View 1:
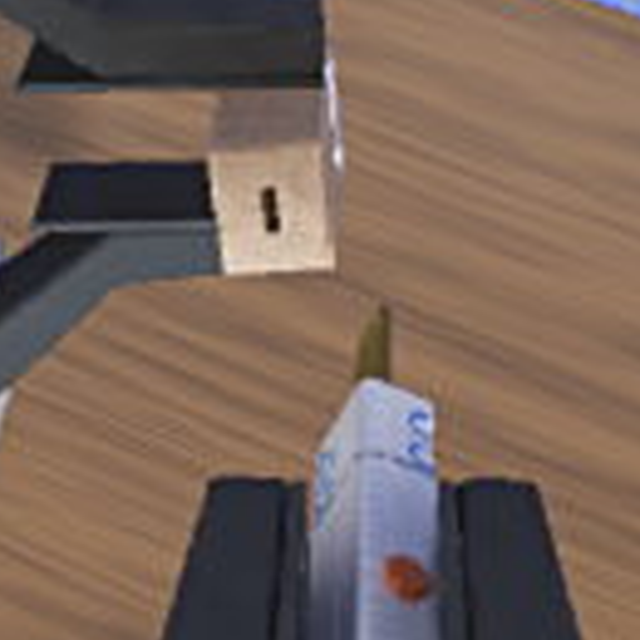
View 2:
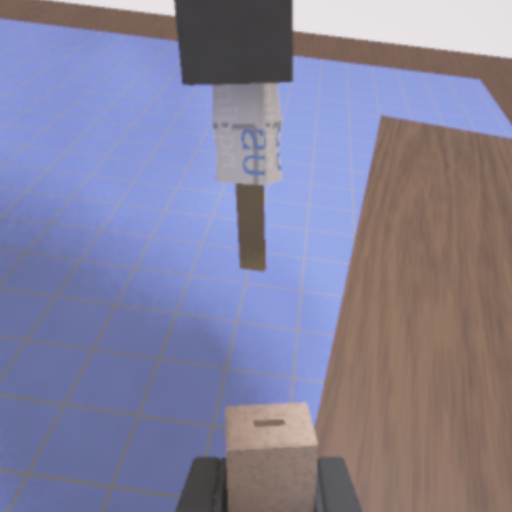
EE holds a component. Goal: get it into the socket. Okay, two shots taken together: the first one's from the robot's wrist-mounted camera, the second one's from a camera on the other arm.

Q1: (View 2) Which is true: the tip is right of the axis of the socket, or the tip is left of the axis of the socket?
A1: Left

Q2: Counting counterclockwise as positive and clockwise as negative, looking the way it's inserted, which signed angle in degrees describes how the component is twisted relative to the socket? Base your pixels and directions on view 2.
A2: -31°

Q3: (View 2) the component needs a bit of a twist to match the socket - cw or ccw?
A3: ccw

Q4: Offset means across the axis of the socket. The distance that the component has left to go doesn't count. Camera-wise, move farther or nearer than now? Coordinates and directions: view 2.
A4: Nearer

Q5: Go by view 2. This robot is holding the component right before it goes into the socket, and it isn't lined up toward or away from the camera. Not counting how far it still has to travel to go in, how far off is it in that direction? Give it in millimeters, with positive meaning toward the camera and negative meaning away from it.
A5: -10 mm

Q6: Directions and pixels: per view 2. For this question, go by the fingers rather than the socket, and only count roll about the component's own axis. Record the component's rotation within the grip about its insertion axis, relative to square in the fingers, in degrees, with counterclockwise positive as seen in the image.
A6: -26°

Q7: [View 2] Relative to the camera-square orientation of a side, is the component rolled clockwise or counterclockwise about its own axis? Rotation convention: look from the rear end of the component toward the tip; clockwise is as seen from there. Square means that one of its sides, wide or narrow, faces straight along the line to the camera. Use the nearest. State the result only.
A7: Clockwise
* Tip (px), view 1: (373, 326)
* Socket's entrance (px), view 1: (270, 211)
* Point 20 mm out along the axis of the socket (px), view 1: (249, 340)
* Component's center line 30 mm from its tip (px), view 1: (371, 613)
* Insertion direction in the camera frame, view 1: [0.03, -0.41, 0.91]
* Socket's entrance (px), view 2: (269, 423)
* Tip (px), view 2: (252, 269)
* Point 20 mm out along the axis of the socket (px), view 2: (270, 306)
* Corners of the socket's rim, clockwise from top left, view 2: (253, 420), (284, 419), (285, 425), (254, 427)
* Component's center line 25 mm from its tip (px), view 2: (245, 96)
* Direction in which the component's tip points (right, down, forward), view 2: [0.03, 0.92, 0.40]
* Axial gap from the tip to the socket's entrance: 22 mm
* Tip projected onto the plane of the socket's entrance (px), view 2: (253, 386)
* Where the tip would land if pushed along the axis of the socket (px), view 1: (377, 186)
